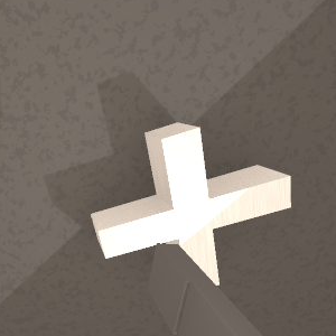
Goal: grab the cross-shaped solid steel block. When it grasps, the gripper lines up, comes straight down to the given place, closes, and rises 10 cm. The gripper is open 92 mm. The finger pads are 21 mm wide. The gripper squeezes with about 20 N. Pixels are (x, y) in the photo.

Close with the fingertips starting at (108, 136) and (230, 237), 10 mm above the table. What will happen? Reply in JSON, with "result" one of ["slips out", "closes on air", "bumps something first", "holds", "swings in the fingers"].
{"result": "holds"}
